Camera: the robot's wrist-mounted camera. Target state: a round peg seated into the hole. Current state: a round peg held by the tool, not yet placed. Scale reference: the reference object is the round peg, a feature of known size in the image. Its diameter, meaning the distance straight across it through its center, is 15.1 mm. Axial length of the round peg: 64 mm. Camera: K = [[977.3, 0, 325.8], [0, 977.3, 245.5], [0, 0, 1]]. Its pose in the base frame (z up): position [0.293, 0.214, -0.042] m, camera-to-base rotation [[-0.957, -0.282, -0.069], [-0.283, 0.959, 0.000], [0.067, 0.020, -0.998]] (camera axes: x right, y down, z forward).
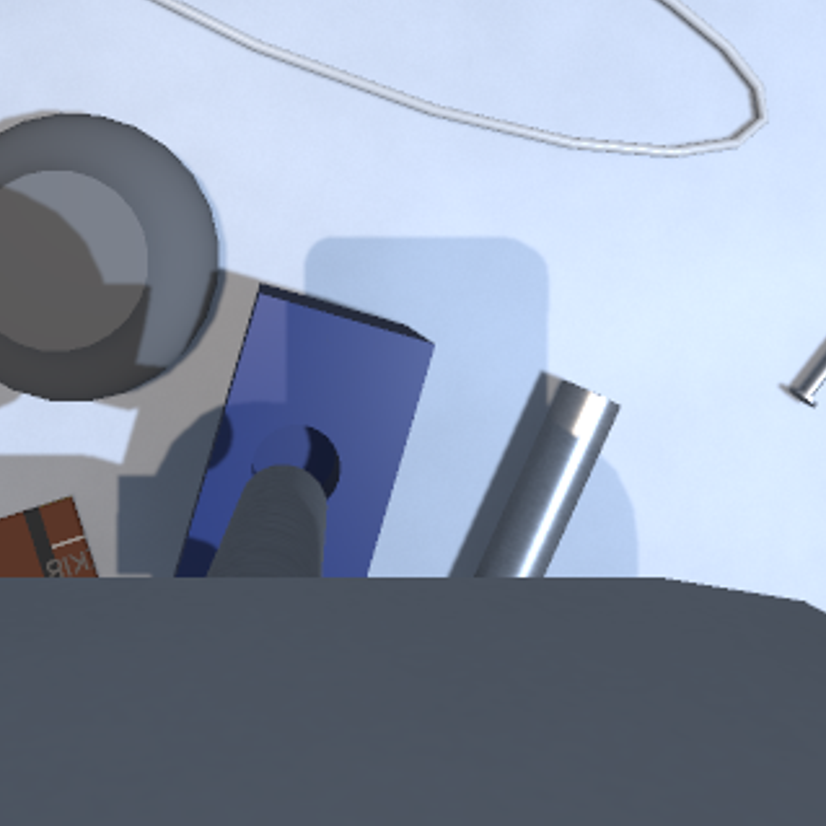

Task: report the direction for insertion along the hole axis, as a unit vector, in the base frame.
[0.00, 0.00, -1.00]
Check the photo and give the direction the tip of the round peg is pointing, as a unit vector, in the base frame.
[-0.09, -0.01, -1.00]
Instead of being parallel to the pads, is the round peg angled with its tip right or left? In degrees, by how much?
5° right
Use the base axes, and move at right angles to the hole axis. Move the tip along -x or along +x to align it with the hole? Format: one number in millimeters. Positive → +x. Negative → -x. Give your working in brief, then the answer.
Move right ≈ 3.6 mm, along [-0.96, -0.28, 0.00]
Move toward the bottom of the picture ≈ 2.2 mm, along [-0.28, 0.96, 0.00]
x: 3.6 × -0.96 + 2.2 × -0.28 = -4.1 mm
Answer: -4.1
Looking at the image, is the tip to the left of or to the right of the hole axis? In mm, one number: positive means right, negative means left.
-3.6
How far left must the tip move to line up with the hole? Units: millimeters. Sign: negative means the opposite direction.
-3.6
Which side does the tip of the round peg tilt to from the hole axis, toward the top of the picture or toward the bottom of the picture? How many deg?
1° down
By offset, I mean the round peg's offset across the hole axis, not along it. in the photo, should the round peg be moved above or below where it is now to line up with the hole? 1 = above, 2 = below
2
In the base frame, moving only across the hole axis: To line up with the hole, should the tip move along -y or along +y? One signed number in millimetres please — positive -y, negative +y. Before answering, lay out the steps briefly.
Move right ≈ 3.6 mm, along [-0.96, -0.28, 0.00]
Move toward the bottom of the picture ≈ 2.2 mm, along [-0.28, 0.96, 0.00]
y: 3.6 × -0.28 + 2.2 × 0.96 = 1.1 mm
Answer: -1.1
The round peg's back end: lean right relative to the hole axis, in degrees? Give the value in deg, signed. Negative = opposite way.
-5
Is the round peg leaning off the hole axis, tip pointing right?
yes
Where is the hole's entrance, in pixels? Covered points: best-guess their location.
x=296, y=468
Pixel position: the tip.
x=282, y=508
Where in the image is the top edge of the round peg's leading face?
x=282, y=464
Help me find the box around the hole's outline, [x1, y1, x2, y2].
[251, 425, 340, 512]
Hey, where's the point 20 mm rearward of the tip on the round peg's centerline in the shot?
x=274, y=544
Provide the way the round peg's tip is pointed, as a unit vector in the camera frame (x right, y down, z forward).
[0.02, 0.00, 1.00]
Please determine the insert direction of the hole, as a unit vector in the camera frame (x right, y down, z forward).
[-0.07, -0.02, 1.00]
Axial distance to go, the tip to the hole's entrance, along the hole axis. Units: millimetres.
Can't tell exactly from nearly end-on: probably 17 to 39 mm. A look from the side would settle it.
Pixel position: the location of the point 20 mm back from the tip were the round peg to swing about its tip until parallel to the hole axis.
x=285, y=546
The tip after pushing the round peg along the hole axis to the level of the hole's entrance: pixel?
x=279, y=458
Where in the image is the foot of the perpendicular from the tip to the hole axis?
x=303, y=520
